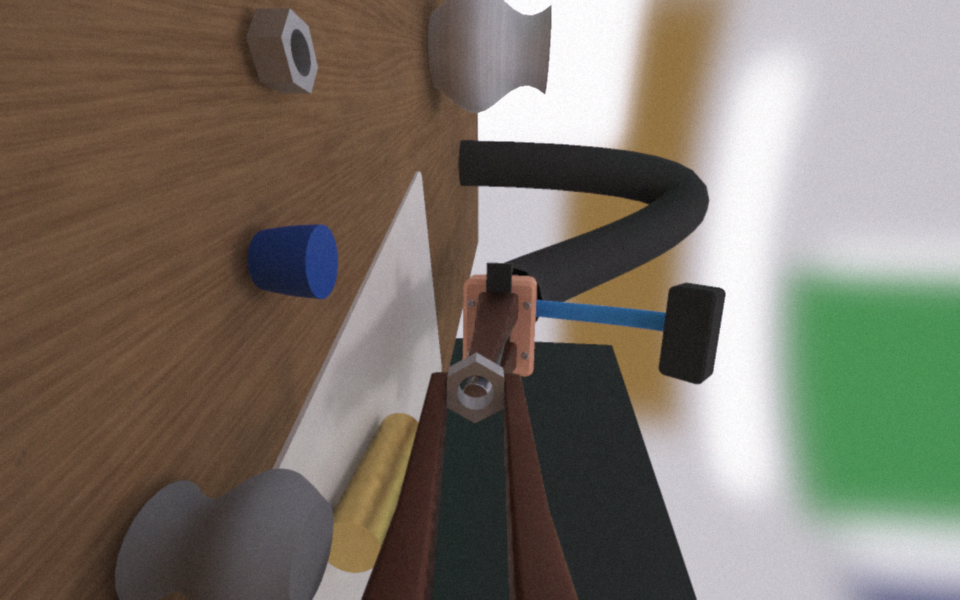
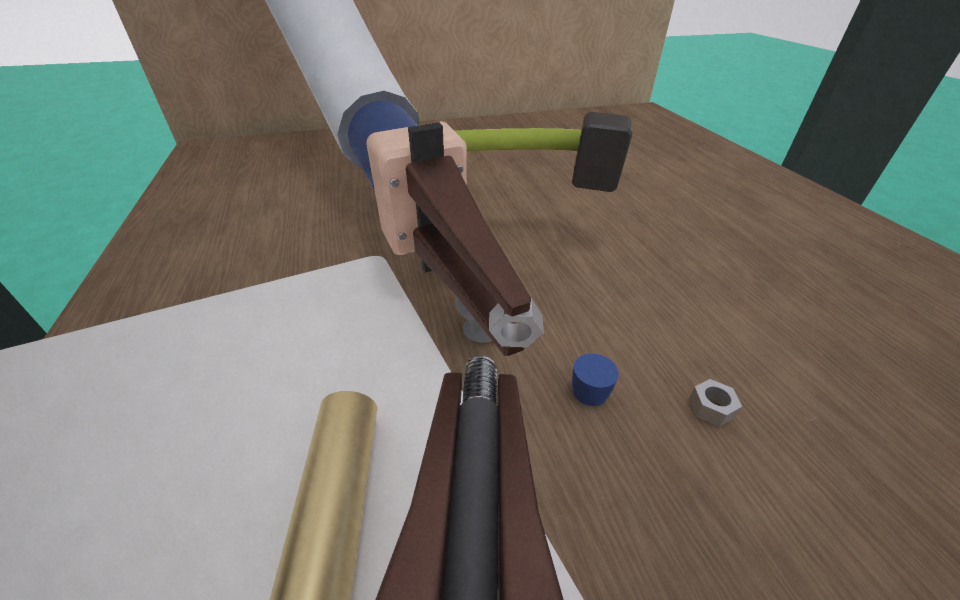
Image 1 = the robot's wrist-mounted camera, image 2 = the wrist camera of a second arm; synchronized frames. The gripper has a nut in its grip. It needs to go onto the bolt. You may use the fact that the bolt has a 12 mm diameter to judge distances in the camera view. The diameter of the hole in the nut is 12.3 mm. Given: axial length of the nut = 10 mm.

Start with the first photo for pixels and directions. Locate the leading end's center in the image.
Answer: (475, 381)
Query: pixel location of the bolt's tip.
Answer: (475, 397)
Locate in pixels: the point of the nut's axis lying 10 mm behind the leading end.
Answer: (475, 392)
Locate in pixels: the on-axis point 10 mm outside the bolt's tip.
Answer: (471, 407)
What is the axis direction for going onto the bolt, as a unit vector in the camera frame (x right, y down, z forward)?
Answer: [0.12, -0.18, 0.98]
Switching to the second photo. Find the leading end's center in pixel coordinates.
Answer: (516, 332)
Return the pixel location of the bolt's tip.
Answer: (481, 366)
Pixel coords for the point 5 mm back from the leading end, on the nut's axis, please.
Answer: (516, 323)
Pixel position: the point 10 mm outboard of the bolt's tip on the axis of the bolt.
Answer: (482, 347)
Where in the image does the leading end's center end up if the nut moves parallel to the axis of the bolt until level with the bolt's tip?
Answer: (517, 363)
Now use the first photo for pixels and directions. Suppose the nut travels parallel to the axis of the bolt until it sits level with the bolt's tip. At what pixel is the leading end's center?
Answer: (481, 366)
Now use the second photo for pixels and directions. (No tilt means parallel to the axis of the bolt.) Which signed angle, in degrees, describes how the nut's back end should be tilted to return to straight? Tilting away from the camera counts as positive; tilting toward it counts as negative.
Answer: +7°
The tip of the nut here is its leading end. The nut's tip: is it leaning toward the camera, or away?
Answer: away
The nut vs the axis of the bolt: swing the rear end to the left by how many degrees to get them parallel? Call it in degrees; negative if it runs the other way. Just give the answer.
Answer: 0
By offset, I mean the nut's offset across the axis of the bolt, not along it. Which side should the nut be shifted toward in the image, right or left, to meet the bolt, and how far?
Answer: Left, 13.6 mm
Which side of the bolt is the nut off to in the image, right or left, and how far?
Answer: Right, 13.6 mm
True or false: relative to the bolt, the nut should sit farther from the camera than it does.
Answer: True
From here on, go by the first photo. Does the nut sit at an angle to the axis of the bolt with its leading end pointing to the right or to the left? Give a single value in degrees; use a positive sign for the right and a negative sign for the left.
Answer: -7
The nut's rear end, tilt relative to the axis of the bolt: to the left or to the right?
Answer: right
